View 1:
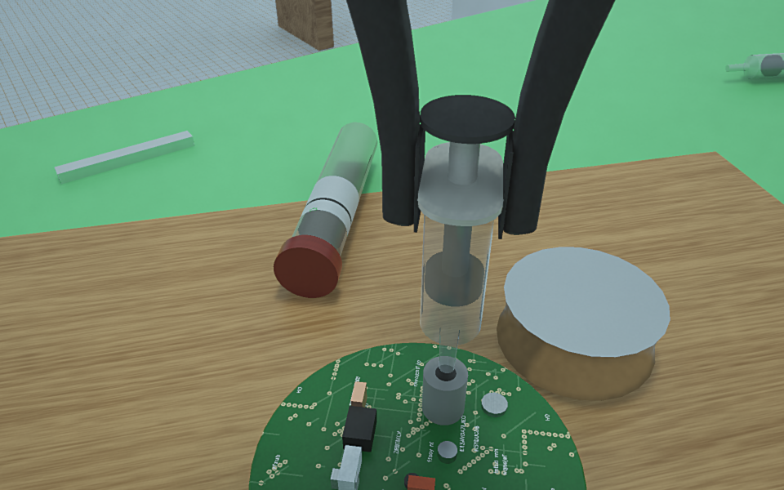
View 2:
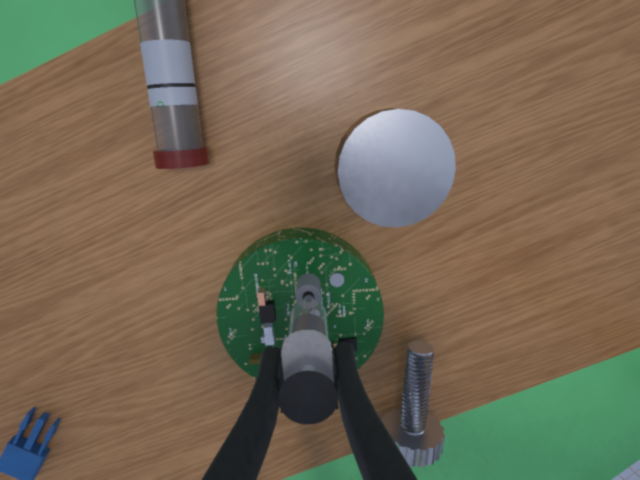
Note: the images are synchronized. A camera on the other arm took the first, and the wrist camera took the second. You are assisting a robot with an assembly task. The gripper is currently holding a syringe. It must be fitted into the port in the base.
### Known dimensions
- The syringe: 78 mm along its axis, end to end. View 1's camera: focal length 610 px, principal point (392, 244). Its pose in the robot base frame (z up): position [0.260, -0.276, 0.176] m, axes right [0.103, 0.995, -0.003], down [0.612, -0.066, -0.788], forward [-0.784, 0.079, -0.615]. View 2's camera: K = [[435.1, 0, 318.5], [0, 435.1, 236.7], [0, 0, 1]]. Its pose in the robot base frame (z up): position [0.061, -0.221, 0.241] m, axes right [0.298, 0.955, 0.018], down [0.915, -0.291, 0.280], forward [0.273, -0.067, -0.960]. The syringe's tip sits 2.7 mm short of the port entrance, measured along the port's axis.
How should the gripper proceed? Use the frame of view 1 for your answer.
It's lined up and straight, so slide it straight in.

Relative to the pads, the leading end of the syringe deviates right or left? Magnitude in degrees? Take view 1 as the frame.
0°
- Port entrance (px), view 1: (445, 372)
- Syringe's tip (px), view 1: (446, 367)
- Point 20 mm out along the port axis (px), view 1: (449, 323)
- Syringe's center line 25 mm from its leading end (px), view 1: (451, 303)
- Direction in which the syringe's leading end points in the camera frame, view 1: [0.00, 0.79, 0.62]
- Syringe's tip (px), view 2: (308, 299)
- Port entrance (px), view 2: (308, 296)
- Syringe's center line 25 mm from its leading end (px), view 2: (308, 322)
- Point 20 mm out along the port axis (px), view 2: (308, 314)
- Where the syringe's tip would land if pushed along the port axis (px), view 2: (308, 297)
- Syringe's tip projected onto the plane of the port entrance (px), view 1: (446, 373)
